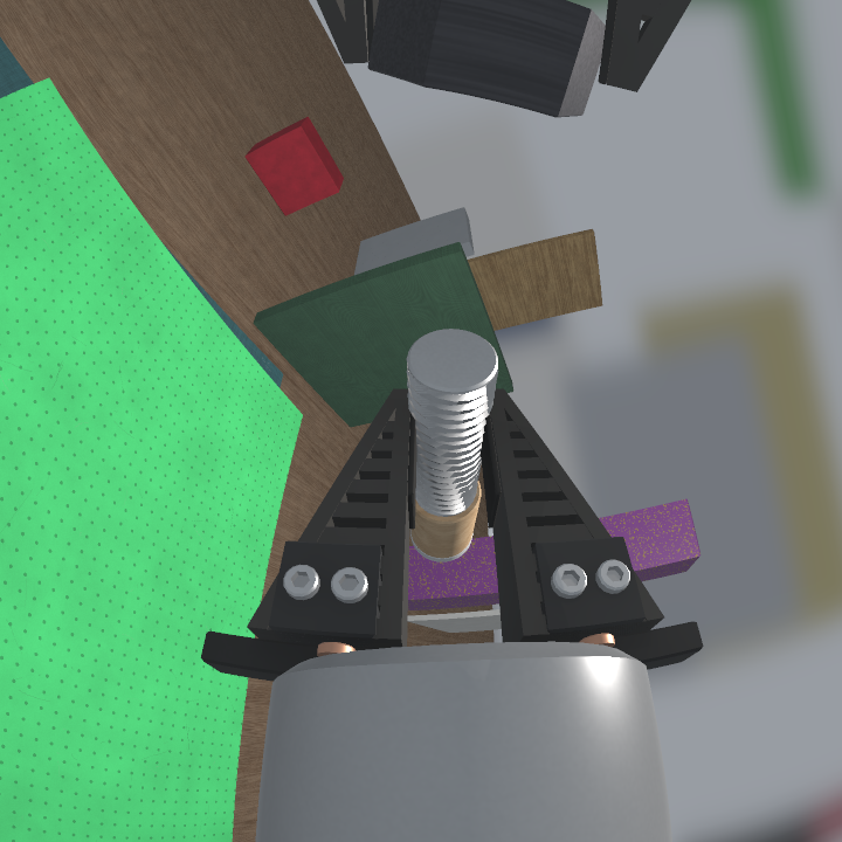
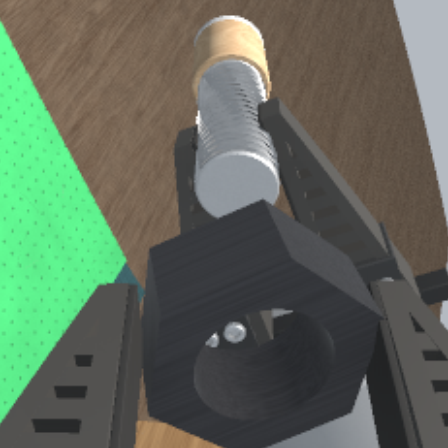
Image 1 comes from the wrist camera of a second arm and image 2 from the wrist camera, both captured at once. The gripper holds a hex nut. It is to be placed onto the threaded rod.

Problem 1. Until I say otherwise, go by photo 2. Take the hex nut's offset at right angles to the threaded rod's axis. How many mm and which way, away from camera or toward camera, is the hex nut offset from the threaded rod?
11.4 mm toward the camera.

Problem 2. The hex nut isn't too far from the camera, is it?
No, it isn't.

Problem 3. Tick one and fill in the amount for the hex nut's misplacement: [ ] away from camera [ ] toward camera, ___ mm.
Toward camera, 11.4 mm

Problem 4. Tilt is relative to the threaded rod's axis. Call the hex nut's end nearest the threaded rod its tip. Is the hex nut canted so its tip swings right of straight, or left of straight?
Left

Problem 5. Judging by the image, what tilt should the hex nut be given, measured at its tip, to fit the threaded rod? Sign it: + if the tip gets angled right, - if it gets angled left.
9°

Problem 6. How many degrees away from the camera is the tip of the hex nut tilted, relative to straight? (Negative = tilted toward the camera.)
4°
